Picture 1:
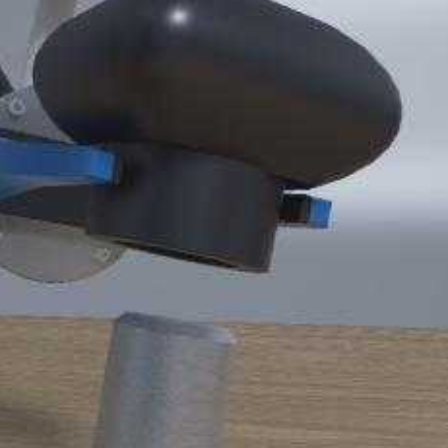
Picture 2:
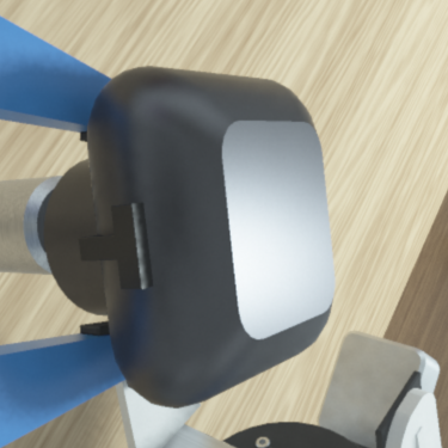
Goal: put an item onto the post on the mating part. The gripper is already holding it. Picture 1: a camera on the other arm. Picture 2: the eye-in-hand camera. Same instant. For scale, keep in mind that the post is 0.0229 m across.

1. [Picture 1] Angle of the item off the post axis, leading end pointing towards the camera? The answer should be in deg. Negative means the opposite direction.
0.9

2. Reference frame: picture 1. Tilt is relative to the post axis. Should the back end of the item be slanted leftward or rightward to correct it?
It should be slanted leftward.

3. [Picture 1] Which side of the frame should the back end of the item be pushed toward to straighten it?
Left

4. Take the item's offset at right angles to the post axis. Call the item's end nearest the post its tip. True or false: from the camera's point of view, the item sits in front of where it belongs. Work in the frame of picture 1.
True

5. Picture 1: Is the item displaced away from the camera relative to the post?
No
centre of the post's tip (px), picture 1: [176, 320]
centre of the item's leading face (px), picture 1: [175, 254]
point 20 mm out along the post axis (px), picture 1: [193, 213]
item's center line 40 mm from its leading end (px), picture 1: [217, 46]
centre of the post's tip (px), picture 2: [70, 225]
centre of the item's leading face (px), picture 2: [107, 236]
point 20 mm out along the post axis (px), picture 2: [133, 224]
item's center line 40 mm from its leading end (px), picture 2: [260, 225]
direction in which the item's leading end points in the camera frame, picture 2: [-0.78, 0.05, 0.62]
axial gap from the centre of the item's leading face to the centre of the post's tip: 11.8 mm
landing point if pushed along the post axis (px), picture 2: [71, 236]
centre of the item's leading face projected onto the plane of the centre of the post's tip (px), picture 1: [164, 318]

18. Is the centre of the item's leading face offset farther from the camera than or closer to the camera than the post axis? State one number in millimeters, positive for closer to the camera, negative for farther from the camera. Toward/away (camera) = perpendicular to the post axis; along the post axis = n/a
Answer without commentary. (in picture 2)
-0.2

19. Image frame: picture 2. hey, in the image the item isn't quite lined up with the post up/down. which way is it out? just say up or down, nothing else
down

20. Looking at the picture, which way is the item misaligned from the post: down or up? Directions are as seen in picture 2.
Down
